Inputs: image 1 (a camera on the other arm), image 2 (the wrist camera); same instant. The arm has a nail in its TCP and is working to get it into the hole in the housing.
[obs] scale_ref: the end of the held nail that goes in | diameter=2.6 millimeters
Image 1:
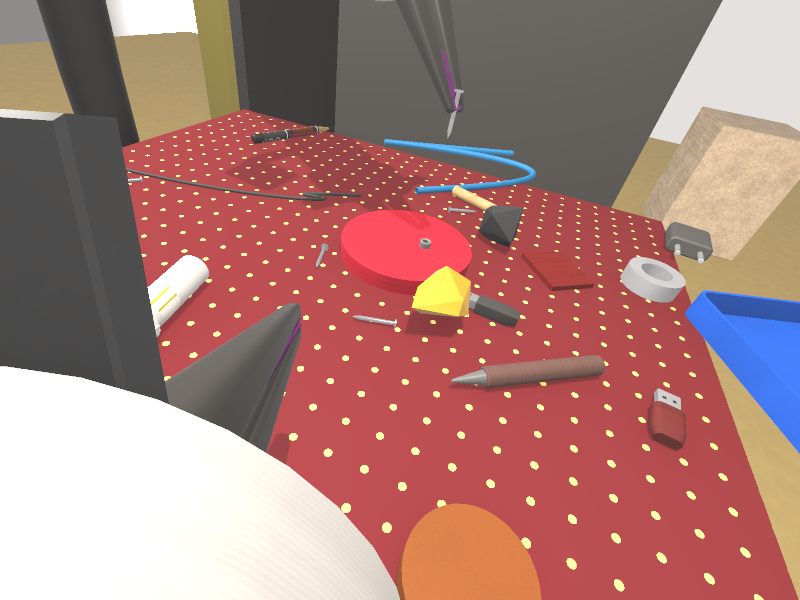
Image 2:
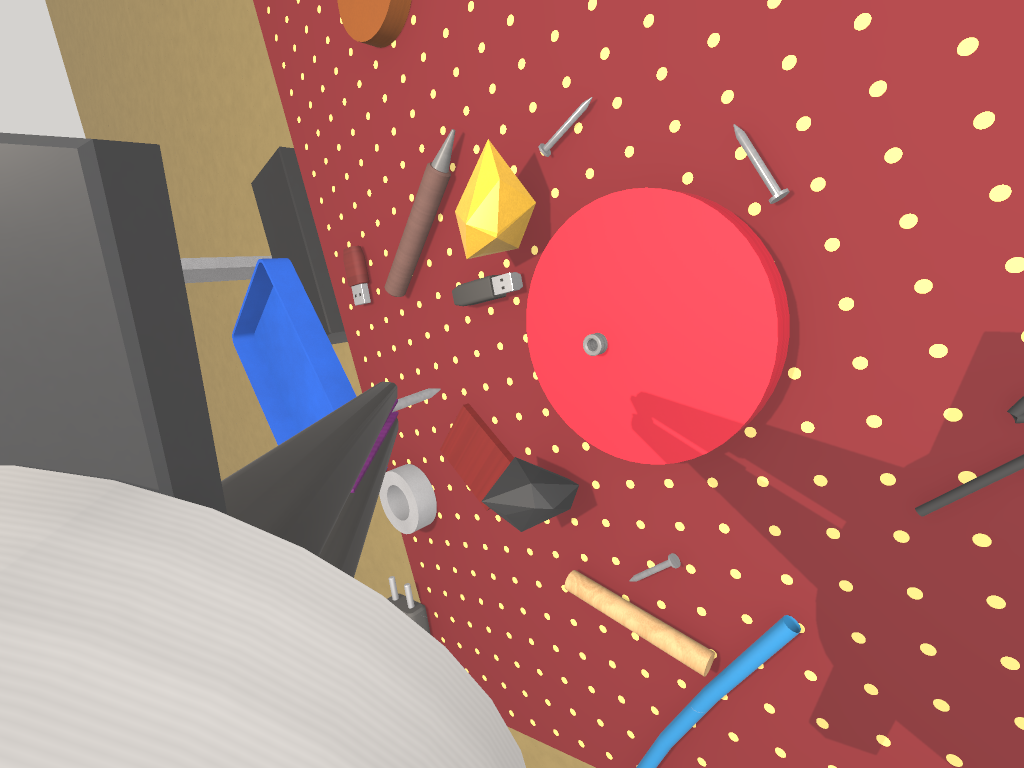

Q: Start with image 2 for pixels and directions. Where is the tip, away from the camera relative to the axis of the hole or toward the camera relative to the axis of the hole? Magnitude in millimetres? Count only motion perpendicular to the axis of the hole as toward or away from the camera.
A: Toward, 0.6 mm
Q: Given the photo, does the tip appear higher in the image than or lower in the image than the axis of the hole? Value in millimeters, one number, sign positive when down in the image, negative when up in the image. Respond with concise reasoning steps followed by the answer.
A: Tip at (440, 389), hole at (591, 345)
Gap along the axis ≈ 75.0 mm
Pushed straight in, it lands at (593, 346)
Its miss has a component of 1.6 px down in the image
Scale that way ≈ 2.63 px/mm
Offset = 1.6 / 2.63 = 0.6 mm
So: +0.6
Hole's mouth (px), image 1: (426, 240)
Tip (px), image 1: (447, 138)
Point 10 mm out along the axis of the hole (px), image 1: (428, 229)
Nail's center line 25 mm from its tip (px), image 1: (458, 94)
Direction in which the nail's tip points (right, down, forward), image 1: [-0.16, 0.79, 0.60]
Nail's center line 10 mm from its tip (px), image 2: (410, 400)
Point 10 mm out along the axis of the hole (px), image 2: (576, 349)
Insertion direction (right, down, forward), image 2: [0.67, -0.21, 0.71]
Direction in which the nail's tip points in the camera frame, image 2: [0.66, -0.27, 0.70]
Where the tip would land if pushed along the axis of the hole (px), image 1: (425, 240)
